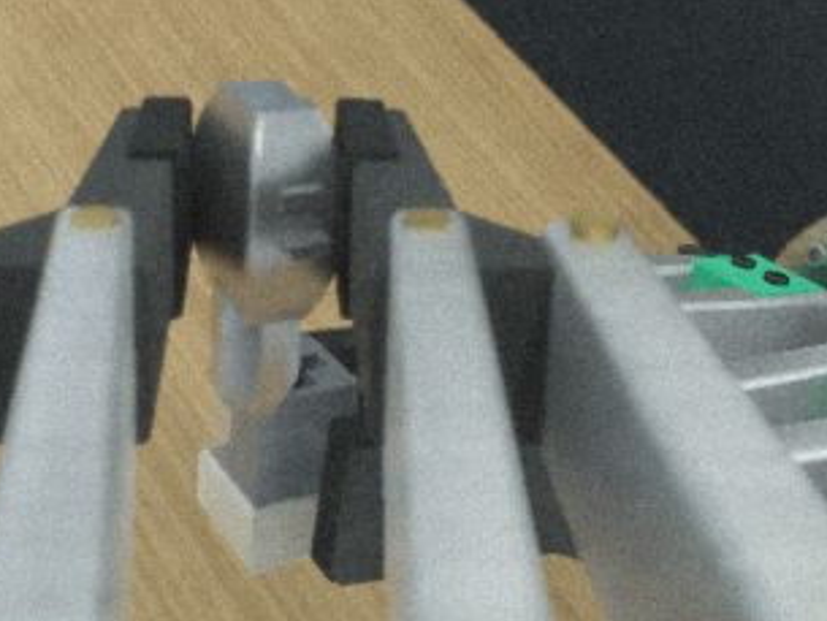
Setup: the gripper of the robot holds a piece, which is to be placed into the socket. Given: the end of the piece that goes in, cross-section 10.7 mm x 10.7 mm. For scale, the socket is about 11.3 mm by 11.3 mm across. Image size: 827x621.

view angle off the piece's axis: 60 degrees
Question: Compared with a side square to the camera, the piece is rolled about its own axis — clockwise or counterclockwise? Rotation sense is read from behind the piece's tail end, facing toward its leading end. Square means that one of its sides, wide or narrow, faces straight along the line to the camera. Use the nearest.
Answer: counterclockwise
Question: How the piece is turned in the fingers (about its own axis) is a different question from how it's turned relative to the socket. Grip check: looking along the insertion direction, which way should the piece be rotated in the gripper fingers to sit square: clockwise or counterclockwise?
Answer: Clockwise
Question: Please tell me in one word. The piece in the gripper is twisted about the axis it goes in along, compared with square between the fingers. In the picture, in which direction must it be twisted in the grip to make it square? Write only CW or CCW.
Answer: CW
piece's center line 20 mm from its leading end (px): (260,250)
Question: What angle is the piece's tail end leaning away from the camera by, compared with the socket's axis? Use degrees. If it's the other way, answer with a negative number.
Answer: 1
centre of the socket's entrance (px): (284,367)
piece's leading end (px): (252,400)
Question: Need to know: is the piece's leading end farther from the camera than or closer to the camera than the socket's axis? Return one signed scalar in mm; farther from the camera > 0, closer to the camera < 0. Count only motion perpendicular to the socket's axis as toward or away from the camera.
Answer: -13
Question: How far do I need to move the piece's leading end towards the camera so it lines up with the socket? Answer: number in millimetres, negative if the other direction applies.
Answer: -13
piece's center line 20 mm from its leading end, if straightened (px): (253,250)
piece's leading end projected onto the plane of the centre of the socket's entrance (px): (252,417)
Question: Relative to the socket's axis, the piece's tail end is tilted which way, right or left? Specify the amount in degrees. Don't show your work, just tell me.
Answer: 2 degrees right
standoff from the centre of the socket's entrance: 2 mm
